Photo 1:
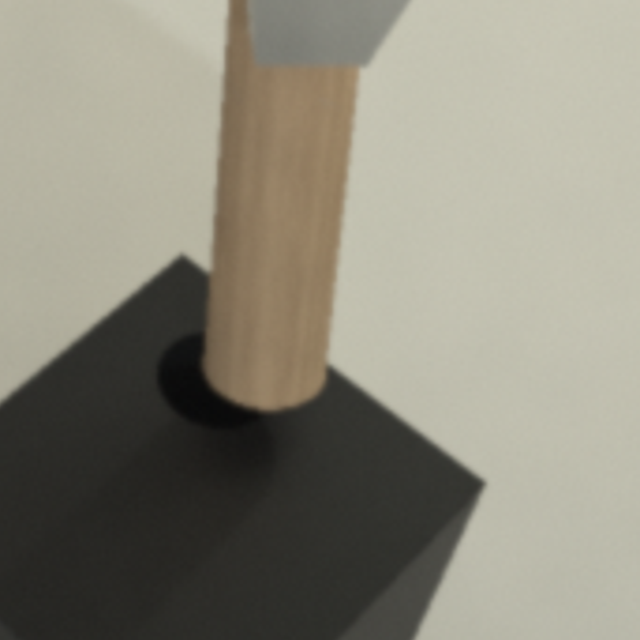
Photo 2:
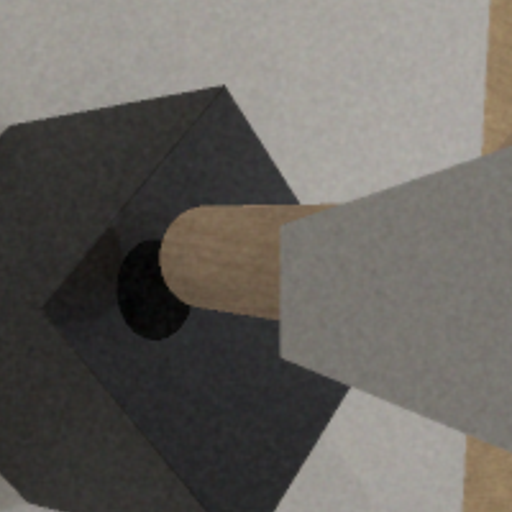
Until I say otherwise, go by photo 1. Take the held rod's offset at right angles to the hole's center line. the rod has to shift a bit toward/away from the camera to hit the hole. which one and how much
away, 2.4 mm
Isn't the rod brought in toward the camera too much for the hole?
Yes
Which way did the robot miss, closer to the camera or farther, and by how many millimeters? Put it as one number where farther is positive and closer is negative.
-2.4 mm
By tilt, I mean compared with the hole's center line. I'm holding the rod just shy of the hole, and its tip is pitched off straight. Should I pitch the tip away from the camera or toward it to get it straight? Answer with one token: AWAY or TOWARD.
AWAY
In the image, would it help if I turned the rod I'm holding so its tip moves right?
No
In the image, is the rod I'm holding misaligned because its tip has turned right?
Yes
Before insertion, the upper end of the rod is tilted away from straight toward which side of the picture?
Left
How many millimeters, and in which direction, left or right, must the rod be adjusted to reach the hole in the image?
6.2 mm, left
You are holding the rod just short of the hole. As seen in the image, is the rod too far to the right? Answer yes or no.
Yes
